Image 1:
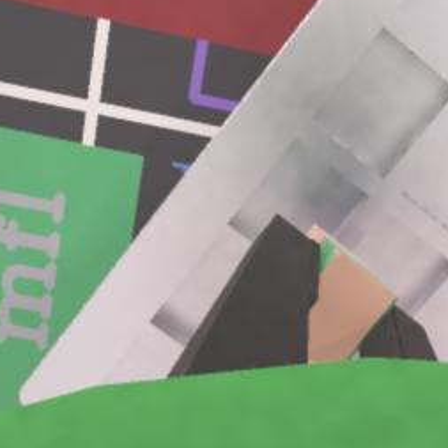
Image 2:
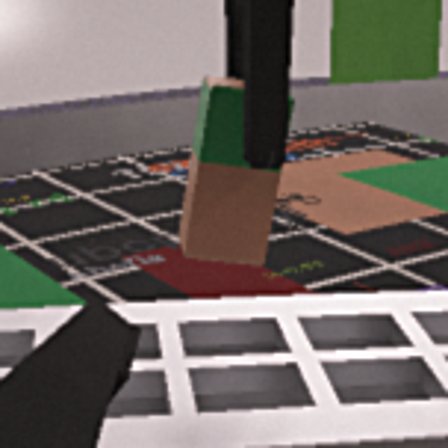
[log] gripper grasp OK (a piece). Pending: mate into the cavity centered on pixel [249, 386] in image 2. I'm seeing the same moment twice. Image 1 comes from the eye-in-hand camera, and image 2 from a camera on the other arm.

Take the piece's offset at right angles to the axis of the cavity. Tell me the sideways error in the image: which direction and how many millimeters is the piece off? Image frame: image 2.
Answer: Left, 5.9 mm
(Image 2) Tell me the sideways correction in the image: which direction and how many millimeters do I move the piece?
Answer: Right, 5.9 mm
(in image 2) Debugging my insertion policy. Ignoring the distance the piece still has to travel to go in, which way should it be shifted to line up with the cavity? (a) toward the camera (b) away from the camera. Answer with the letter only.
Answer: a
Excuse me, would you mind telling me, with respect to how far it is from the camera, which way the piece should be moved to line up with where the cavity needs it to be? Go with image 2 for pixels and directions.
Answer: Nearer the camera
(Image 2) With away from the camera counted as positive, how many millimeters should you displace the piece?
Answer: -14.4 mm
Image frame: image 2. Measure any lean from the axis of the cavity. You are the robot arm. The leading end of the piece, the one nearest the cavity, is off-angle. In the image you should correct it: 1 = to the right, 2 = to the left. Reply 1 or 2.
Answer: 1
